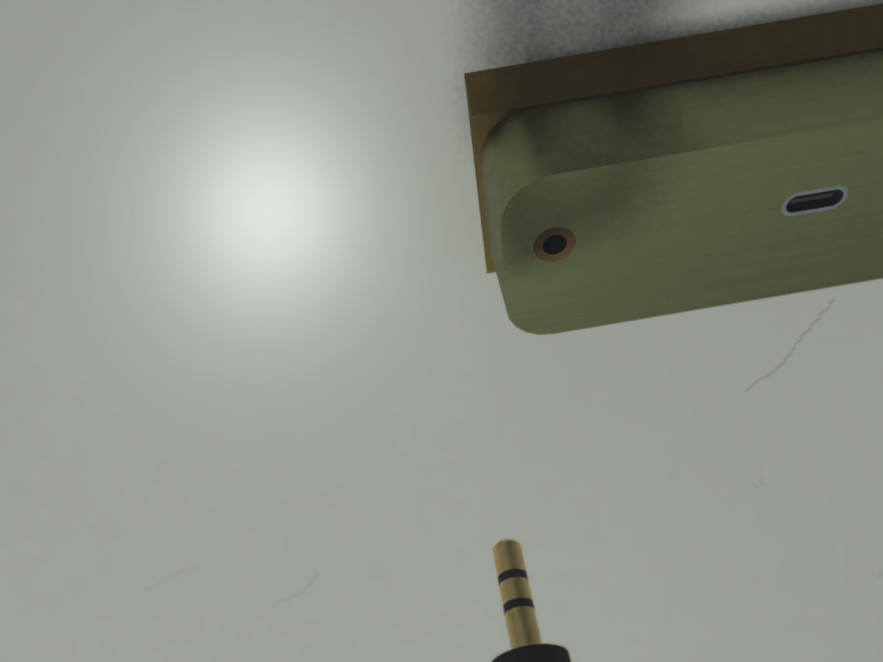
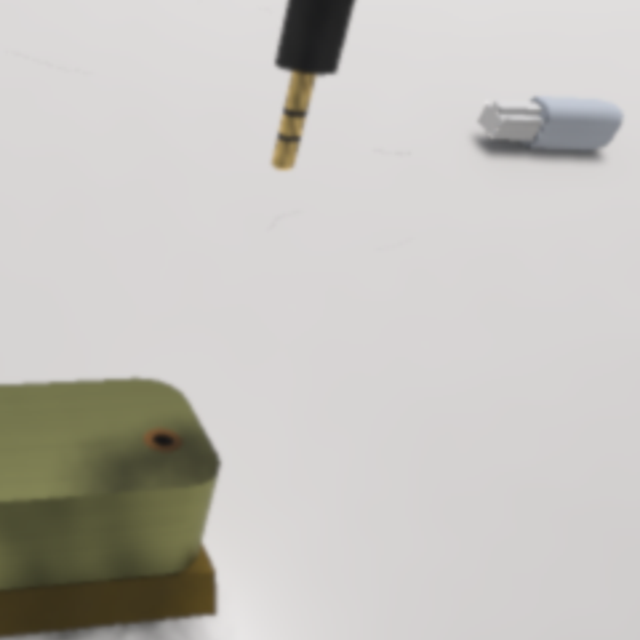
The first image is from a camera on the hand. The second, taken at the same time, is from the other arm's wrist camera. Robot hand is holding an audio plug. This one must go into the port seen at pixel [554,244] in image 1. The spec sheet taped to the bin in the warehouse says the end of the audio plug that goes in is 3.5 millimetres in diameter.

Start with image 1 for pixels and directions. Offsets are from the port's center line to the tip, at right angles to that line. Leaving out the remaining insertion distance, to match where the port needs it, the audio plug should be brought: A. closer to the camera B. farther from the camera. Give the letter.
A
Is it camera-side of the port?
No.
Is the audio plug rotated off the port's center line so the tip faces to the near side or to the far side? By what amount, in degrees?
0°
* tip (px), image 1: (505, 543)
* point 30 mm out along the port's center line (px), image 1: (611, 392)
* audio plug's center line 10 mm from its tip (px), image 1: (522, 624)
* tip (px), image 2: (281, 168)
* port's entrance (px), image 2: (163, 440)
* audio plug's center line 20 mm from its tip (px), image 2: (316, 19)
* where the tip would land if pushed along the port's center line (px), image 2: (228, 396)
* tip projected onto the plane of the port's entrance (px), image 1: (459, 316)
